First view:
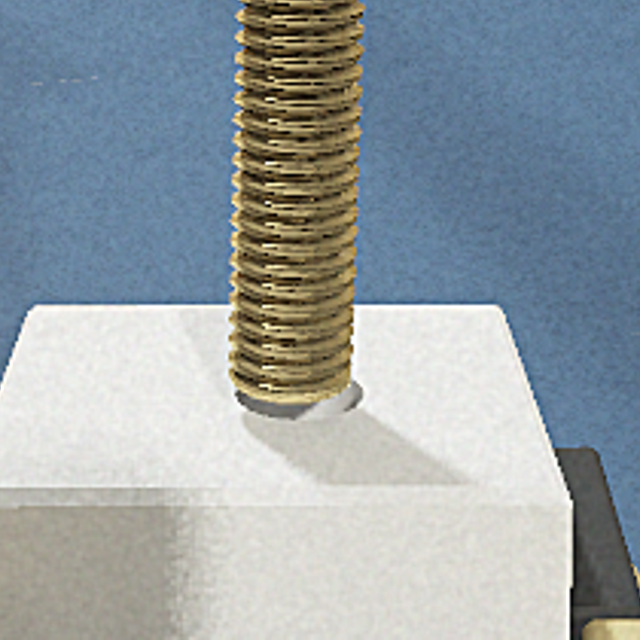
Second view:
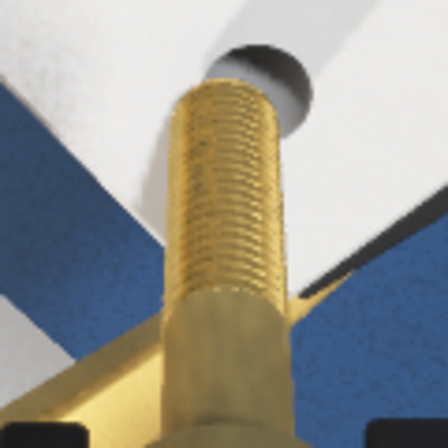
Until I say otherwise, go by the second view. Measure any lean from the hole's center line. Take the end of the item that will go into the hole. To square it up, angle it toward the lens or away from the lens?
Away from the lens
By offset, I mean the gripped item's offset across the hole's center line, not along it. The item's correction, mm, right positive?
3.0 mm
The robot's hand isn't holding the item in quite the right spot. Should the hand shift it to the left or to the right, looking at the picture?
It should shift it to the right.
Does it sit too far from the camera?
Yes.
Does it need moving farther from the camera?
No.
